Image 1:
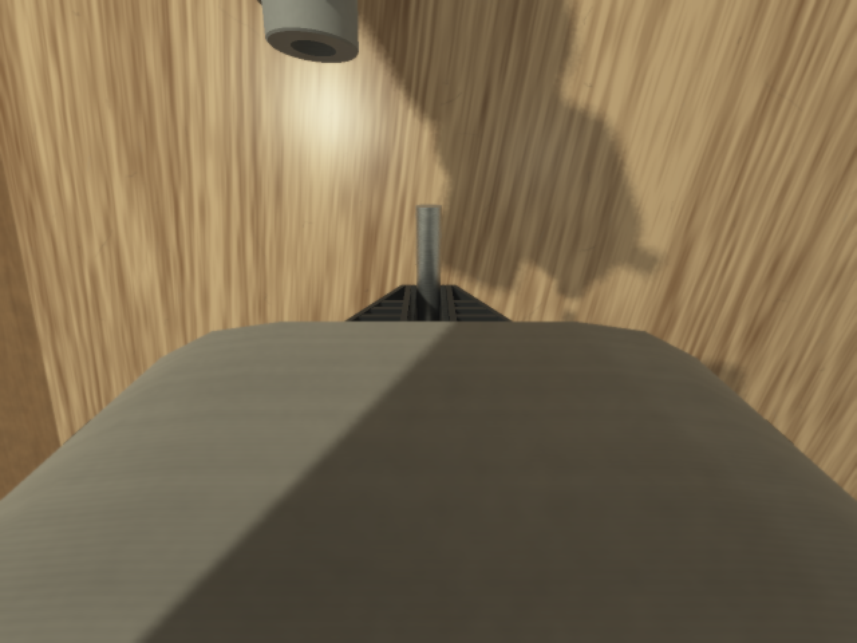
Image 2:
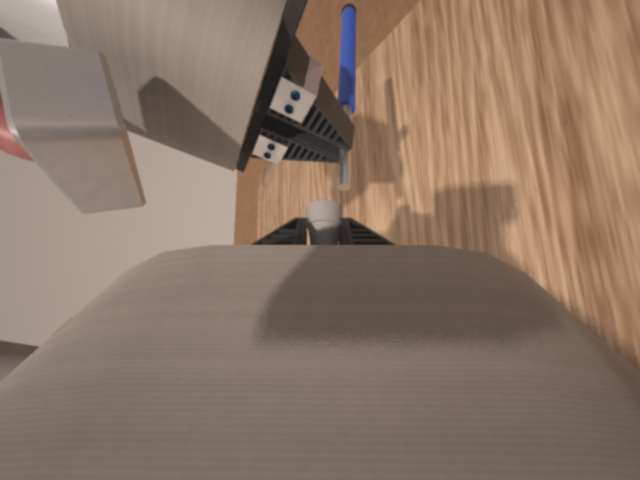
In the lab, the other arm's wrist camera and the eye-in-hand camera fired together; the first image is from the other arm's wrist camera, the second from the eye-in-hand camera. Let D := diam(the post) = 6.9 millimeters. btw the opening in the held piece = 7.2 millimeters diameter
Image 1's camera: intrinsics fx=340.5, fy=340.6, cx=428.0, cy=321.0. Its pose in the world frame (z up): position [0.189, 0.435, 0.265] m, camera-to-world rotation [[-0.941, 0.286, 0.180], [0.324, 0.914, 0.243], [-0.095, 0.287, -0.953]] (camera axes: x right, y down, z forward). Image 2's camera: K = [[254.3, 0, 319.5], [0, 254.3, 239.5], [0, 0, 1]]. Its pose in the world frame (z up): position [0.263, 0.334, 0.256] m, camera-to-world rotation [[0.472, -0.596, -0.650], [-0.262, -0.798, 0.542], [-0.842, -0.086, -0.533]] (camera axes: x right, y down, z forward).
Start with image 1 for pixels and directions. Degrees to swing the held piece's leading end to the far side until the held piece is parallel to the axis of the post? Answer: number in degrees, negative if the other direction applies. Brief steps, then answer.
If it were straight, the held piece would be seen about 102° from end-on
It's seen about 106° from end-on
Its rear end leans 106 - 102 = 4° to the far side, so its leading end points to the near side
Answer: 4
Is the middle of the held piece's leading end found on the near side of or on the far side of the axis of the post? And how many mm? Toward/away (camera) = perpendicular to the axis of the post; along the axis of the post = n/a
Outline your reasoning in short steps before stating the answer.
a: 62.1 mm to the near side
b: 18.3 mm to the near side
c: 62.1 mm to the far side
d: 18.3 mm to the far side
Image 1: leading end at (313, 48), post at (428, 205)
Image 2: leading end at (324, 207), post at (344, 187)
Let g be the gap along the axis, d the offset away from image 1's camera, and s the offset to the right in image 1
s ≈ -21.4 mm
In image 1 it looks 24.6 mm out along the axis: 0.99 g + 0.13 d + 0.02 s = 24.6
In image 2 it looks -7.9 mm across the axis (right is positive): 0.91 d - 0.41 s = -7.9
Solving: g = 27.7 mm, d = -18.3 mm
Answer: b
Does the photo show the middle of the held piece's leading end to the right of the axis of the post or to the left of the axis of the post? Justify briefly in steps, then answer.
Leading end at (313, 48), post at (428, 205)
Gap along the axis ≈ 27.7 mm
Pushed straight on, it lands at (334, 220)
Its miss has a component of 93.9 px left
Scale that way ≈ 4.39 px/mm
Offset = 93.9 / 4.39 = 21.4 mm
Answer: left
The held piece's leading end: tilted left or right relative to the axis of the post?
left
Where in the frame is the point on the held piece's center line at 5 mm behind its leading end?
(311, 10)
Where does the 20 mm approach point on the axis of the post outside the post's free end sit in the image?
(428, 115)
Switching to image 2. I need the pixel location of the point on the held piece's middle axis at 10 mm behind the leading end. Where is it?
(324, 230)
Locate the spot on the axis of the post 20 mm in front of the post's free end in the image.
(343, 220)
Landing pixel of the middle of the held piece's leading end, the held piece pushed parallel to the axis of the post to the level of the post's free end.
(327, 153)
